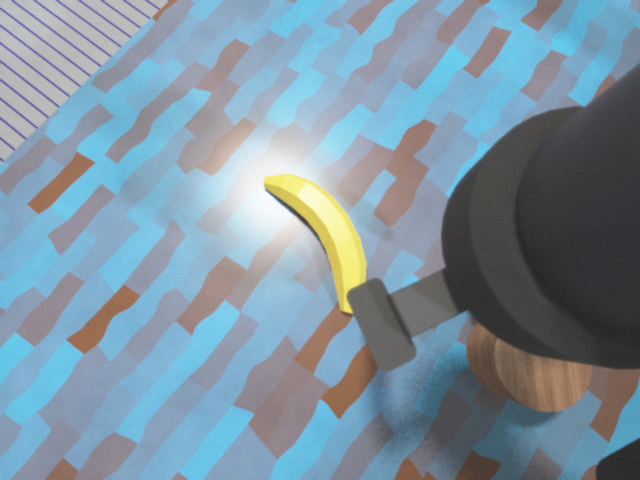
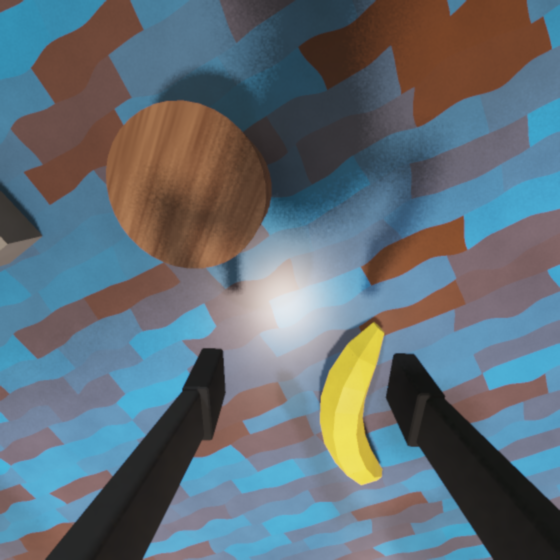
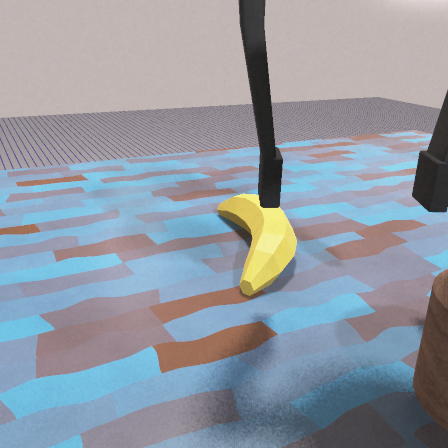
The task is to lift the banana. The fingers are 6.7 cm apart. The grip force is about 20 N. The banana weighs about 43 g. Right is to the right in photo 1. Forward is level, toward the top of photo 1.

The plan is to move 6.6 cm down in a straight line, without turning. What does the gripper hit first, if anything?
The banana
